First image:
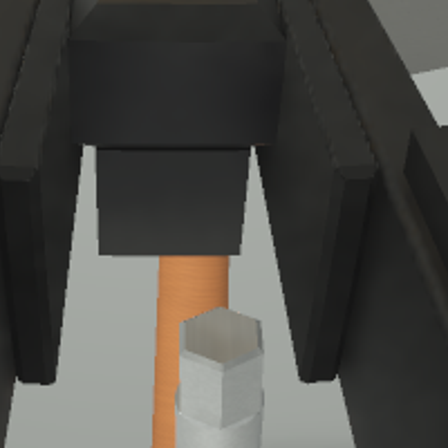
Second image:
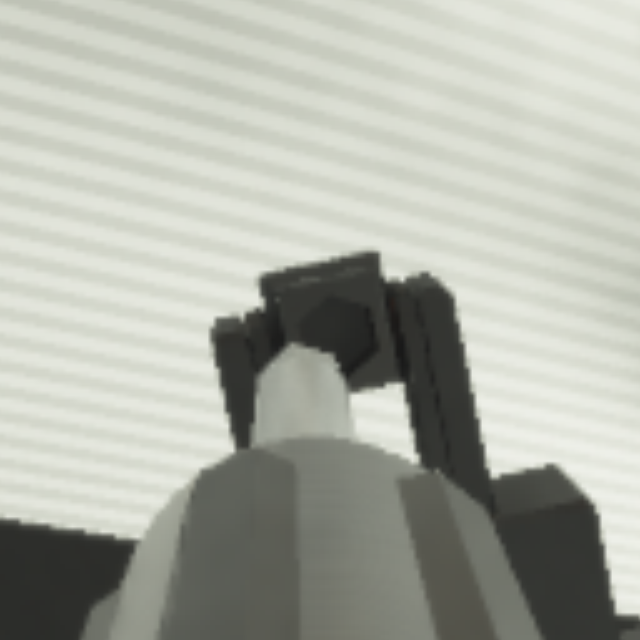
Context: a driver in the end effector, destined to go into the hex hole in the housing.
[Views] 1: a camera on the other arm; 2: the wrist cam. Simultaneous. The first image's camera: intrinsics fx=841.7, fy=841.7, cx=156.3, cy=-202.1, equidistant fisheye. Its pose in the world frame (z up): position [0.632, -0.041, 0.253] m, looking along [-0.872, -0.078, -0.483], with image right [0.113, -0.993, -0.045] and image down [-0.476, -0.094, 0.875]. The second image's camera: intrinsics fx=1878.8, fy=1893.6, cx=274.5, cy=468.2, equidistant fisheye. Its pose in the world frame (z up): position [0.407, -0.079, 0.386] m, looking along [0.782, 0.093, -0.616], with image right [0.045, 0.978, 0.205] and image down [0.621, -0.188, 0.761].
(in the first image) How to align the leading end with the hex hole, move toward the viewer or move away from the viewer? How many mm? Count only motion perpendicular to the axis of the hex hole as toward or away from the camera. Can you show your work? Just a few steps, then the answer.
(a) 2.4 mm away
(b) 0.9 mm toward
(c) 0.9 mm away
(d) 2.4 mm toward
Leading end at [221, 334], hex hole at [168, 208]
Gap along the axis ≈ 14.6 mm
Pushed straight in, it lands at [231, 230]
Its miss has a component of 19.3 px toward the viewer
Scale that way ≈ 7.89 px/mm
Offset = 19.3 / 7.89 = 2.4 mm
Final answer: a
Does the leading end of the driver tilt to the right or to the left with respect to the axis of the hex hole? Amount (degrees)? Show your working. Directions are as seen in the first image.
Leading end at [221, 334]
10 mm back along its center line: [219, 396]
If it were straight, that would be at [214, 390]
The difference has a component of 5.1 px to the right
At about 9.91 px/mm, that's 5.1 / 9.91 = 0.5 mm
Its back end leans asin(0.5 / 10) = 3° that way, so its leading end points to the left
Final answer: 3 deg left
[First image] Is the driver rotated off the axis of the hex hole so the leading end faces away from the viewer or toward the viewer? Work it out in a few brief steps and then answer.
Leading end at [221, 334]
10 mm back along its center line: [219, 396]
If it were straight, that would be at [214, 390]
The difference has a component of 5.8 px toward the viewer
At about 7.56 px/mm, that's 5.8 / 7.56 = 0.8 mm
Its back end leans asin(0.8 / 10) = 5° that way, so its leading end points away from the viewer
Final answer: Away
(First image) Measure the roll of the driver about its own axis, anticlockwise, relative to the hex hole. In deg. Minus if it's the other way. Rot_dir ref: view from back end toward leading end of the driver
2
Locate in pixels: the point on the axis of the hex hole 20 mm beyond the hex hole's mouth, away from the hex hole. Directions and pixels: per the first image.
[163, 344]
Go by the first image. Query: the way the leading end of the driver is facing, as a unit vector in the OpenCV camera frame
[-0.03, -0.98, -0.19]
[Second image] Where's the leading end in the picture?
[301, 385]
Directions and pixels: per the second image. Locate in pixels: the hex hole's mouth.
[338, 336]
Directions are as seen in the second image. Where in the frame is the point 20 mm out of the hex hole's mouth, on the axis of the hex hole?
[349, 349]
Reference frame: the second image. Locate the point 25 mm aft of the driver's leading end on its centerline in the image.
[304, 435]
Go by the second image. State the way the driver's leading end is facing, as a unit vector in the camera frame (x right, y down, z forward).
[0.00, -0.22, 0.98]
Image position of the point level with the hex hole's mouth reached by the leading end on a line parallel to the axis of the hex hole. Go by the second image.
[297, 373]
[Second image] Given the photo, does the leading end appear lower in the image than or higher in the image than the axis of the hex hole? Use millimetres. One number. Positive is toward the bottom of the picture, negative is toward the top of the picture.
4.0
